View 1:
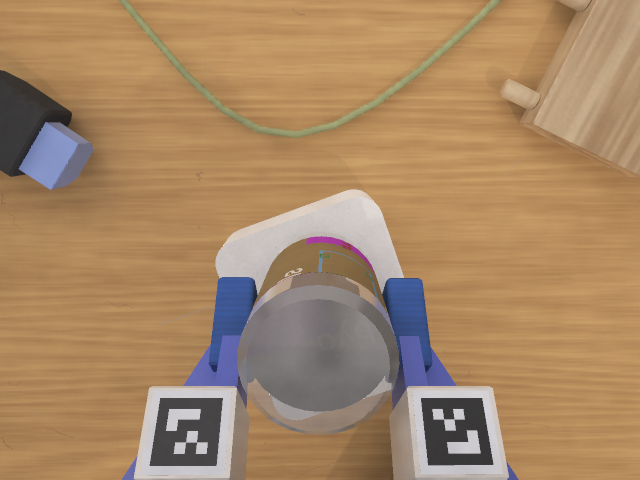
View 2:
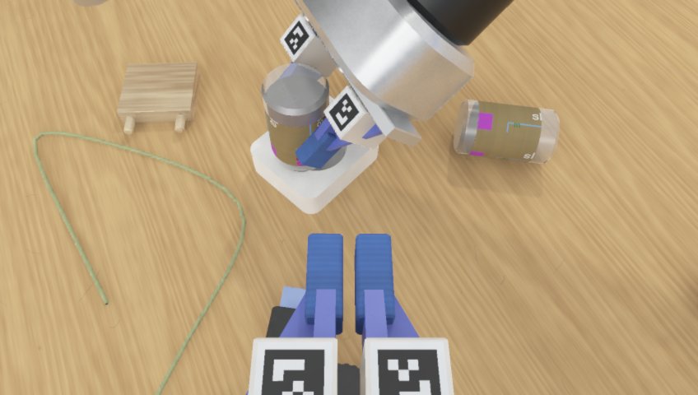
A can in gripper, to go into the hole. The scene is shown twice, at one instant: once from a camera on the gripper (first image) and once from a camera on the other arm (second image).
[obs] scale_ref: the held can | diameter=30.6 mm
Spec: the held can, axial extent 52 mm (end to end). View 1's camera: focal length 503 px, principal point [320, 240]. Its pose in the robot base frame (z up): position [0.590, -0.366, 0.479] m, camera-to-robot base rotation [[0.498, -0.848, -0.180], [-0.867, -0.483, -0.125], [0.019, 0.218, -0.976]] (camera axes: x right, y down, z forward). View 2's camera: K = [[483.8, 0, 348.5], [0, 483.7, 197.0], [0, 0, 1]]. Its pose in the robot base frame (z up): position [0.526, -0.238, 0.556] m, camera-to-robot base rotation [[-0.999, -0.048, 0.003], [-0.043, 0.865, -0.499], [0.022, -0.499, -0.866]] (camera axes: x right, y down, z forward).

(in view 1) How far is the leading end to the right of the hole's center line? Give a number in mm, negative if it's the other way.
1.1
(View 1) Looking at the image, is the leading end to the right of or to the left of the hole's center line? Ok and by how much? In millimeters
right, 1.1 mm
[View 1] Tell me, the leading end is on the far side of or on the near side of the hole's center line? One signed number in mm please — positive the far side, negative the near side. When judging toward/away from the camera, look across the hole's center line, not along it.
-8.9
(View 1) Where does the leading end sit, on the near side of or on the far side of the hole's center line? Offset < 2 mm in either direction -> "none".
near side
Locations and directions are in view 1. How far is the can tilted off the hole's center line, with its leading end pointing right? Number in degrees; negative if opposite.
2.0
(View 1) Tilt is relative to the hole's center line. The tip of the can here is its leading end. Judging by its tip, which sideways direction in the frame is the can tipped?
Right
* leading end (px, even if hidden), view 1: [321, 283]
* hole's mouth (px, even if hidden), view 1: [319, 312]
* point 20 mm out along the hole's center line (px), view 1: [320, 340]
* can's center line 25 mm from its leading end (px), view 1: [320, 315]
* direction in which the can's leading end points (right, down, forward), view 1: [0.02, -0.22, 0.98]
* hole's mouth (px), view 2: [316, 145]
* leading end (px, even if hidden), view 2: [300, 149]
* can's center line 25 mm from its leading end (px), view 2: [298, 121]
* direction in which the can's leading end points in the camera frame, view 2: [-0.04, 0.47, 0.88]
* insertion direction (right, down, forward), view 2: [-0.02, 0.50, 0.87]
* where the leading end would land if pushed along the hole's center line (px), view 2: [300, 150]
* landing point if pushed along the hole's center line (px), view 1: [321, 282]
